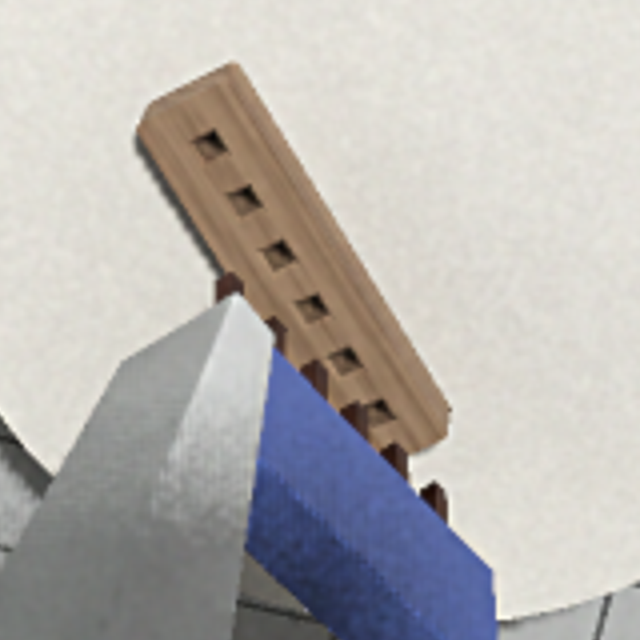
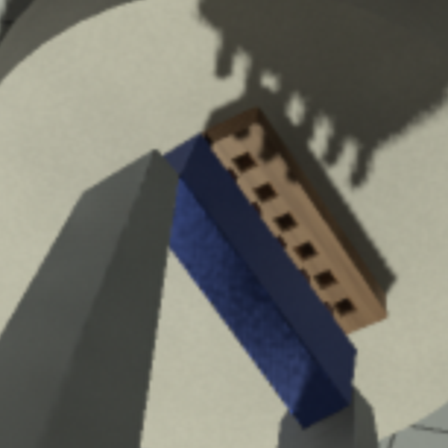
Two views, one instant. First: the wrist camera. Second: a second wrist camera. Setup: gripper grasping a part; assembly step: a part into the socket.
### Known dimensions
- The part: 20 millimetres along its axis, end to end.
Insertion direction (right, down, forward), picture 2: [0.05, -0.48, 0.88]

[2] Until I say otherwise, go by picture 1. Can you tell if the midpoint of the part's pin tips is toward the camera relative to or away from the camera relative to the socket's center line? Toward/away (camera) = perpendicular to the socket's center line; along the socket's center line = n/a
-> Away
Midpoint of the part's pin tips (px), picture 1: (334, 390)
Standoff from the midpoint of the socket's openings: 5.5 mm

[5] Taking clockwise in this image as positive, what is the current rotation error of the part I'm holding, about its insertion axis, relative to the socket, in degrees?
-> -5.8°

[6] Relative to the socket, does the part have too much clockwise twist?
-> No.

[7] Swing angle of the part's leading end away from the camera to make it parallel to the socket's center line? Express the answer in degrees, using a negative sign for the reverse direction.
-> 9.8
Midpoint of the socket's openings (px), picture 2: (296, 236)
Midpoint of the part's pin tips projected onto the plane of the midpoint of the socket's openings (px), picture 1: (343, 354)
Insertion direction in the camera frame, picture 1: [0.12, -0.37, 0.92]
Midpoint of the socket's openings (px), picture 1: (294, 284)
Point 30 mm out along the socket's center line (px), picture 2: (298, 410)
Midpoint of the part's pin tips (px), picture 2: (266, 225)
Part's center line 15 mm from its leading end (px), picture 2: (249, 284)
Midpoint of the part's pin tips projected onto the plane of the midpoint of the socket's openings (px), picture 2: (266, 198)
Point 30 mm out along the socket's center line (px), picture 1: (232, 497)
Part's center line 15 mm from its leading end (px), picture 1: (333, 533)
